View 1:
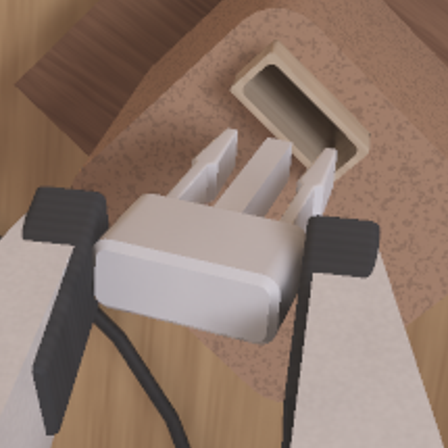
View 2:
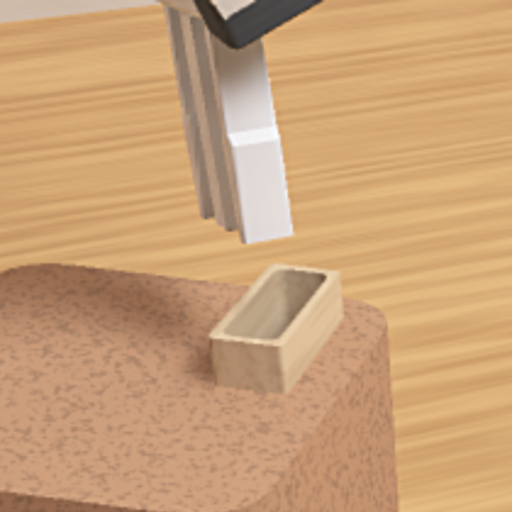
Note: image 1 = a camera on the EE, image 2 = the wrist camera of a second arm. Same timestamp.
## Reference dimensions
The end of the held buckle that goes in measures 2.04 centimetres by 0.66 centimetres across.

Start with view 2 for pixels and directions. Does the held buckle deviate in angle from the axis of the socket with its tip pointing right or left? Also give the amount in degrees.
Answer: right, 4 degrees

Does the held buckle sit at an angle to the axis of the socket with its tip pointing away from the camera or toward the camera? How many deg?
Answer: toward, 9 degrees

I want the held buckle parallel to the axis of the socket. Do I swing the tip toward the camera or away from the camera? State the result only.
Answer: away

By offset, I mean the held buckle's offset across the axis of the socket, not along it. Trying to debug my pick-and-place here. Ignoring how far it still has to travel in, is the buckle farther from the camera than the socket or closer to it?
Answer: Farther

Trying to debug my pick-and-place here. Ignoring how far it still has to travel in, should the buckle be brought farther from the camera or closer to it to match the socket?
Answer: Closer

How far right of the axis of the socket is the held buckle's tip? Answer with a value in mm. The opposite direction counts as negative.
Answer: -3

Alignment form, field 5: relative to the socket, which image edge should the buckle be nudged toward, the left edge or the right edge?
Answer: Right edge

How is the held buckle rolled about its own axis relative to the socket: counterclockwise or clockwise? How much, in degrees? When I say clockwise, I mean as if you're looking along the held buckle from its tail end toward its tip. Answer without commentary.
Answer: counterclockwise, 41 degrees
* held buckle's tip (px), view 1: [279, 157]
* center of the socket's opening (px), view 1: [299, 120]
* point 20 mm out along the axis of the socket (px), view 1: [288, 170]
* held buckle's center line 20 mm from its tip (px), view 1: [239, 212]
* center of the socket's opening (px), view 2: [276, 303]
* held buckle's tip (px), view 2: [246, 225]
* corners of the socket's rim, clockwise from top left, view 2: [276, 267], [330, 274], [276, 341], [219, 334]
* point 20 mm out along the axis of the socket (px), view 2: [262, 160]
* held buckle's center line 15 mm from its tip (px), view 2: [226, 109]
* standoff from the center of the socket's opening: 11 mm
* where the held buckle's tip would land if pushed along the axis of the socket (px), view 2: [253, 300]
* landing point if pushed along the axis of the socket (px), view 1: [285, 132]
